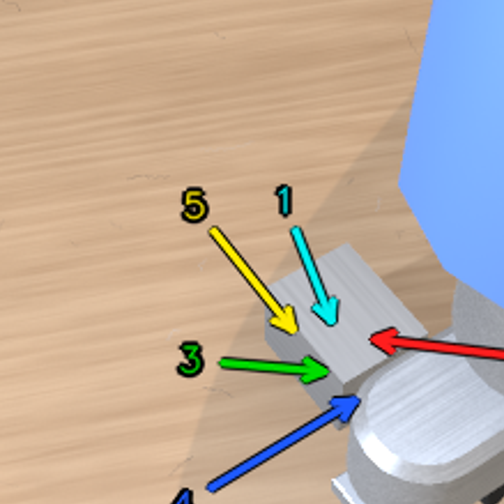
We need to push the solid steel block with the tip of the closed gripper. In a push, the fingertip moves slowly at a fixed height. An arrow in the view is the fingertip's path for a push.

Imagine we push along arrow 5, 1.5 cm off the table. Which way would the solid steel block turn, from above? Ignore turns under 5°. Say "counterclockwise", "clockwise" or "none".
counterclockwise

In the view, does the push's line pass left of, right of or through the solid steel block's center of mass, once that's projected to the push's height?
Left of it

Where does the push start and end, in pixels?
From (213, 230) to (292, 329)
